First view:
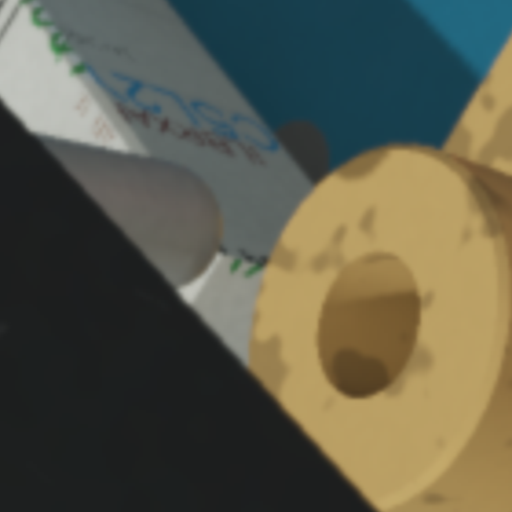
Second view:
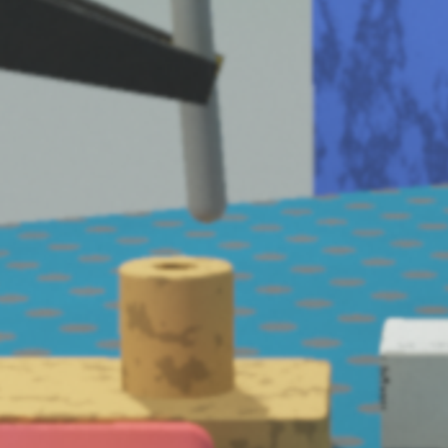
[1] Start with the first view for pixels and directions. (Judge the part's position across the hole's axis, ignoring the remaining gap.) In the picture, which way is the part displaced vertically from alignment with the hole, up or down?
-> Up
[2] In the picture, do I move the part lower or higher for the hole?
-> Move it lower in the picture.
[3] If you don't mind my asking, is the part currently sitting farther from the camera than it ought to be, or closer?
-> farther
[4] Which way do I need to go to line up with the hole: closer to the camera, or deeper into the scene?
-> Closer to the camera.
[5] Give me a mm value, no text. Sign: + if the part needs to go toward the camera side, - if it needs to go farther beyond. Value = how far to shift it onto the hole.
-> 5.0
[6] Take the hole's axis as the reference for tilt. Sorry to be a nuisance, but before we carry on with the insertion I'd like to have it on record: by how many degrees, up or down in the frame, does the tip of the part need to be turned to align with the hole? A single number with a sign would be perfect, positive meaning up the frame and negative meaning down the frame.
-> -4.5°
